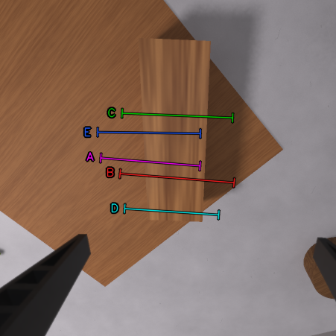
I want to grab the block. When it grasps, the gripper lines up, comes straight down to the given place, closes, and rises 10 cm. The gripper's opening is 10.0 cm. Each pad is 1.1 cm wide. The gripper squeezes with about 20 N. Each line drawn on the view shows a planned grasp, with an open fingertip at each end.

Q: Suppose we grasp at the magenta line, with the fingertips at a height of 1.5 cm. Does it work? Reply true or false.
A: false
